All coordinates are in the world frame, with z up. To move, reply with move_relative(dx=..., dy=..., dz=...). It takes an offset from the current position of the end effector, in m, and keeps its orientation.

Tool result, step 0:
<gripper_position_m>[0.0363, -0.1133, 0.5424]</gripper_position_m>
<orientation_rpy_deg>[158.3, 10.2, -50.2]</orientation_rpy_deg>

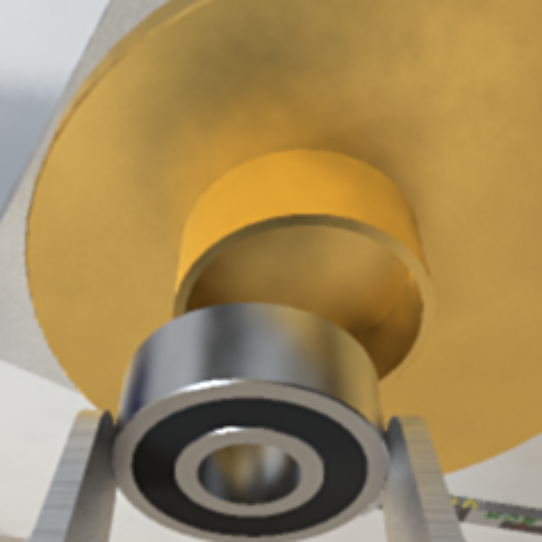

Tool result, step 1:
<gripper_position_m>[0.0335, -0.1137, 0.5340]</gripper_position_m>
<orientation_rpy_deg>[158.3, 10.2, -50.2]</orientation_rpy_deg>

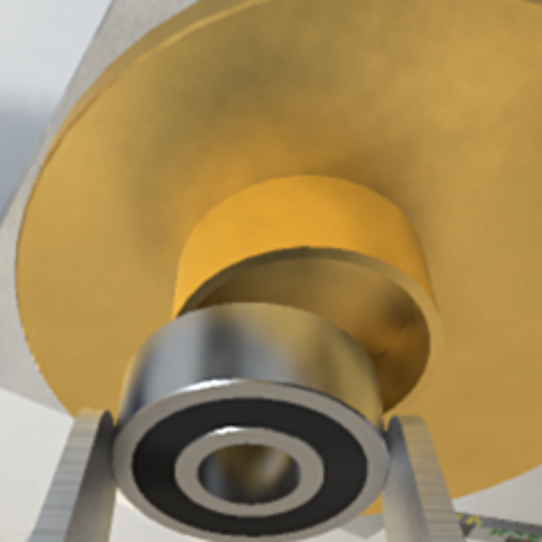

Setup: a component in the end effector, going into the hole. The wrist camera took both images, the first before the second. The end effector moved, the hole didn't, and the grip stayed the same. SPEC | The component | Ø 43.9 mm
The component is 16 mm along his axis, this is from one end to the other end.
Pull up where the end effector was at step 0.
[0.0363, -0.1133, 0.5424]
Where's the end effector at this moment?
[0.0335, -0.1137, 0.5340]
